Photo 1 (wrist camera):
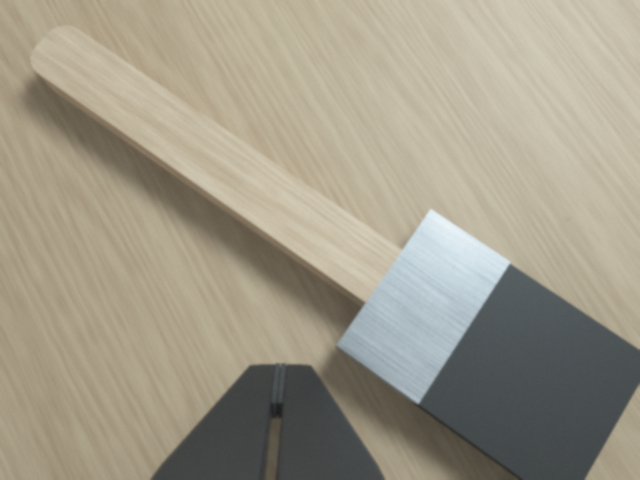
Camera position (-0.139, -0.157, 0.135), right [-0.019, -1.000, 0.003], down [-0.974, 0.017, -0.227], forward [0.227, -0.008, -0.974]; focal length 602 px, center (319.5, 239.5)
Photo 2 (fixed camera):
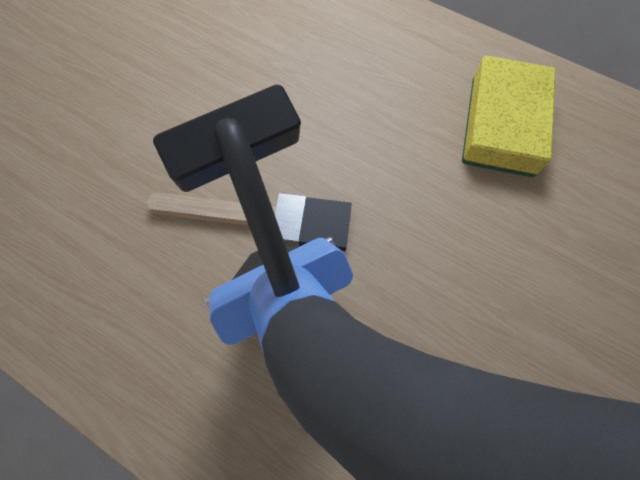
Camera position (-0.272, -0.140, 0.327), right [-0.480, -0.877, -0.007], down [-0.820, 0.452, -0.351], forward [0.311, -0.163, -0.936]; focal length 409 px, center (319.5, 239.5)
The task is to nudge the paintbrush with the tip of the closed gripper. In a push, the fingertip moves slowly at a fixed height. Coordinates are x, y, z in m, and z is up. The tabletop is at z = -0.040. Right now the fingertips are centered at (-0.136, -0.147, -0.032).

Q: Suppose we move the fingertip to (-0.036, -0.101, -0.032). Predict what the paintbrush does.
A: It slides, and turns clockwise by about 15° (seen from above).
